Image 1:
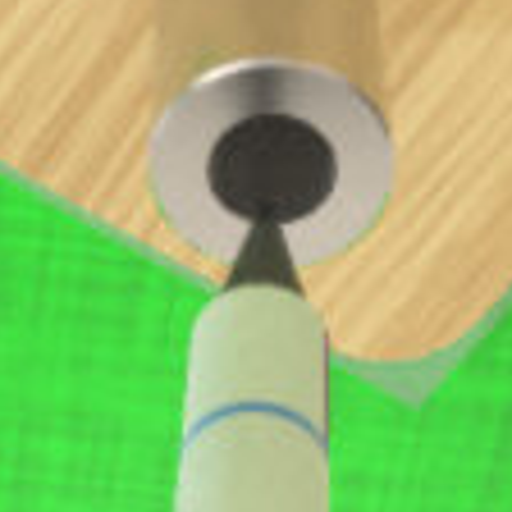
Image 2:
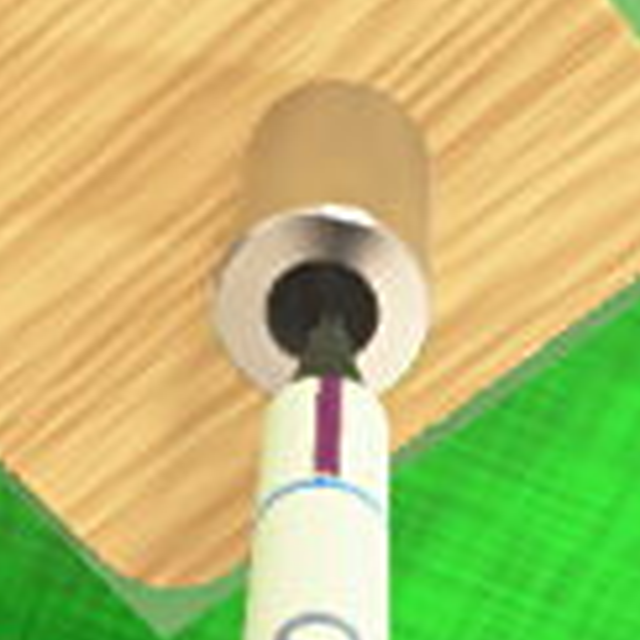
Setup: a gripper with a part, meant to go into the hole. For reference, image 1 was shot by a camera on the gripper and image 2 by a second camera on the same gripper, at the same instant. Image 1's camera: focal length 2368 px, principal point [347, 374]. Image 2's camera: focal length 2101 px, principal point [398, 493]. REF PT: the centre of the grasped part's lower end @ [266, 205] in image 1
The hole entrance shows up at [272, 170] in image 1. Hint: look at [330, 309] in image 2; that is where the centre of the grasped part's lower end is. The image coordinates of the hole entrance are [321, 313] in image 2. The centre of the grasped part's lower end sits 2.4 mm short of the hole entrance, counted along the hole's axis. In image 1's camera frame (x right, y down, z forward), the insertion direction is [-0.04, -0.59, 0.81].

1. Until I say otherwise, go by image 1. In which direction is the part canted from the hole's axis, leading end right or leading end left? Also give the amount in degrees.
2.1 degrees right
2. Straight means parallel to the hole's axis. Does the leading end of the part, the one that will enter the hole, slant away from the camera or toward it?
away
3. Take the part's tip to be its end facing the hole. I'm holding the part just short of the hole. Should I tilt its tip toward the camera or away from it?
Toward the camera.
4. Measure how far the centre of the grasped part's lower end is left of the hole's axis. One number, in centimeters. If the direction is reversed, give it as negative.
+0.05
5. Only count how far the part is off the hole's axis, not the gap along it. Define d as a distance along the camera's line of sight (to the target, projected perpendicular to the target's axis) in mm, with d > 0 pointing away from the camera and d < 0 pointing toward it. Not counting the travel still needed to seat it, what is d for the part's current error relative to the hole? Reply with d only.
1.6
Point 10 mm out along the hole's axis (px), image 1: [274, 243]
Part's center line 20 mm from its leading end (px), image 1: [260, 346]
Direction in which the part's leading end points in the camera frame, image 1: [-0.01, -0.54, 0.84]
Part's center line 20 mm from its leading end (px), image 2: [325, 432]
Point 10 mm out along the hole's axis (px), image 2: [316, 362]
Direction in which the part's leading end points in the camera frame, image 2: [-0.01, -0.54, 0.84]
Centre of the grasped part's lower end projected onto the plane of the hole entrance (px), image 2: [331, 297]
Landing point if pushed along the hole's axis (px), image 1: [266, 188]
